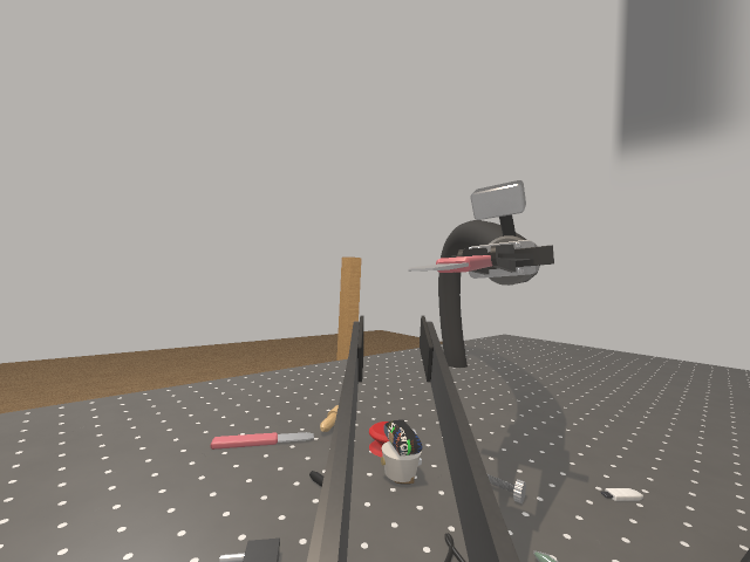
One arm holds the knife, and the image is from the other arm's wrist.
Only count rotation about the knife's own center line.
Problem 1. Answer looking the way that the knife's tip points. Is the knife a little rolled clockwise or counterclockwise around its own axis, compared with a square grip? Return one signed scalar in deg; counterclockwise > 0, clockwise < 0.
3
